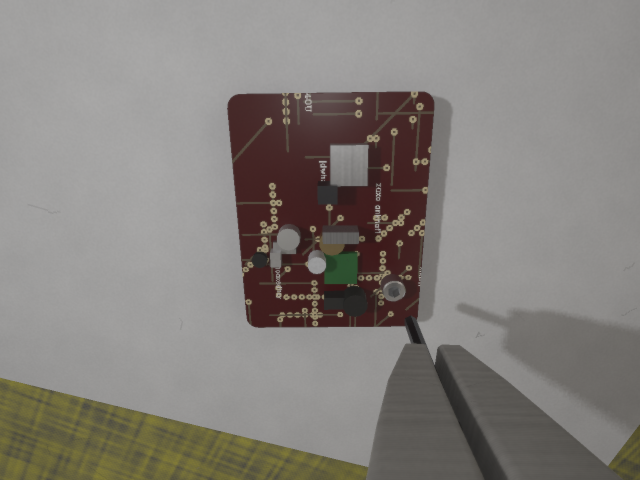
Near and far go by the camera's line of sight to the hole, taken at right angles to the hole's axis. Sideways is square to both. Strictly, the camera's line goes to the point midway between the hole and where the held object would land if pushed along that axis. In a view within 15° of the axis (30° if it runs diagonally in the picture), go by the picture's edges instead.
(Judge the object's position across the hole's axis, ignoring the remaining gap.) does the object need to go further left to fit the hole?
yes
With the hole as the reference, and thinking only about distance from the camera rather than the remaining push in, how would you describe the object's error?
Further from the camera than the target
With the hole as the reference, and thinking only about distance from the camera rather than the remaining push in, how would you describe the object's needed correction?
Closer to the camera
